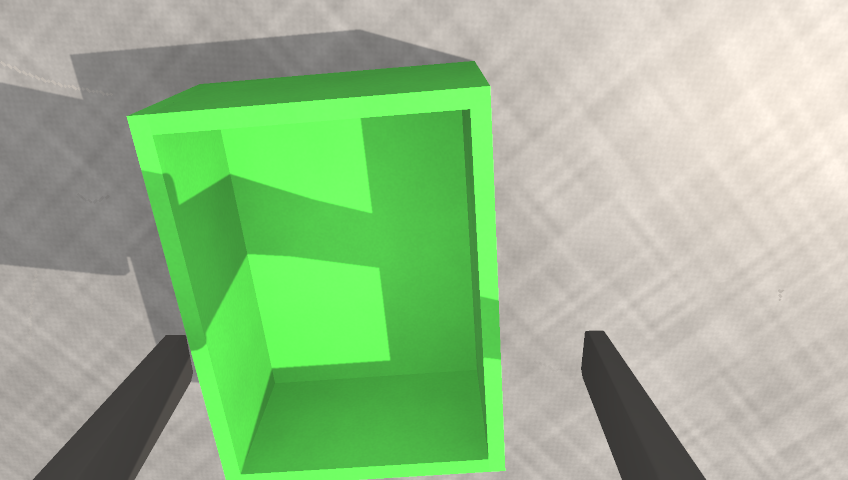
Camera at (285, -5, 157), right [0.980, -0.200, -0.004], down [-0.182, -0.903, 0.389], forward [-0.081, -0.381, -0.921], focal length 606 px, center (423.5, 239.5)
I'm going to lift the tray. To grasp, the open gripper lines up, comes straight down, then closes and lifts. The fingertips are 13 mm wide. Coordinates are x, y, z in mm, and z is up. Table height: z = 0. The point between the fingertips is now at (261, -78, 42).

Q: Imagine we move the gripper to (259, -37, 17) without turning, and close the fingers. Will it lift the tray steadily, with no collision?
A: Yes.

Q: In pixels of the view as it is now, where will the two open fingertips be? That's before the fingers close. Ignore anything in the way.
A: (160, 151) and (532, 146)

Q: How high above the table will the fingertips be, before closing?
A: 17 mm

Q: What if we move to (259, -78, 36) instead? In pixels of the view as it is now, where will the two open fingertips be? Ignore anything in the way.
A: (188, 341) and (565, 337)

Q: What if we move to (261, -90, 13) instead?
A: (242, 331) and (562, 328)
